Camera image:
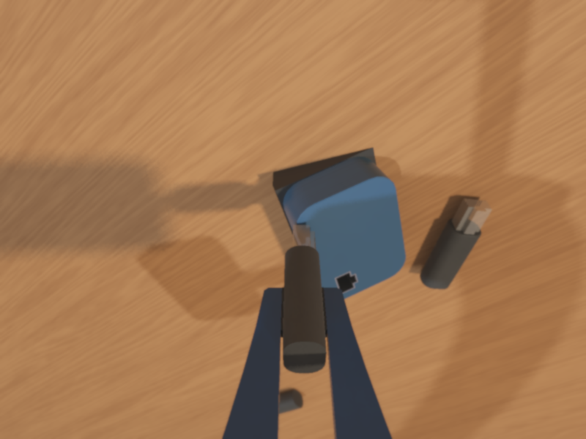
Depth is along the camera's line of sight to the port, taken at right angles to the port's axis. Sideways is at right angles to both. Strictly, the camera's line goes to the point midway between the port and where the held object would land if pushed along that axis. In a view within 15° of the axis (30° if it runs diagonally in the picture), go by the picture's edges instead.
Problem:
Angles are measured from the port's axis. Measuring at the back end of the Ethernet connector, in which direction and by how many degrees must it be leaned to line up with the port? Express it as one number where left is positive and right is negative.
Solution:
-17°
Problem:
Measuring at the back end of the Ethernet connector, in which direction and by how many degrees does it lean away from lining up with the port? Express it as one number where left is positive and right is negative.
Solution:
+17°
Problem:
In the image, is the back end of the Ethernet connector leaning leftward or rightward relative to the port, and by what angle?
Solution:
Leftward, 17°
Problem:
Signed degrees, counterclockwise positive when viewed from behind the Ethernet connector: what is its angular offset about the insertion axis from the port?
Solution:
-17
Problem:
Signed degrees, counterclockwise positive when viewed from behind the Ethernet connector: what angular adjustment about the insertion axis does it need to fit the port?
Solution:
+17
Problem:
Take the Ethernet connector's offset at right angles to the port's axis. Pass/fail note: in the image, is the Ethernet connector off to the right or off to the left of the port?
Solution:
Off to the left
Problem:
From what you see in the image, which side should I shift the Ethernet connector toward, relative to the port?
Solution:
The right
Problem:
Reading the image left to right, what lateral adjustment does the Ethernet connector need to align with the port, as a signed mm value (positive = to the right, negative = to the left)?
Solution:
+6.6 mm
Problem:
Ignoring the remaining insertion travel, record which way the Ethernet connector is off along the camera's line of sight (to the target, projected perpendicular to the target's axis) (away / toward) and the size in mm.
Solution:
Toward, 42.9 mm
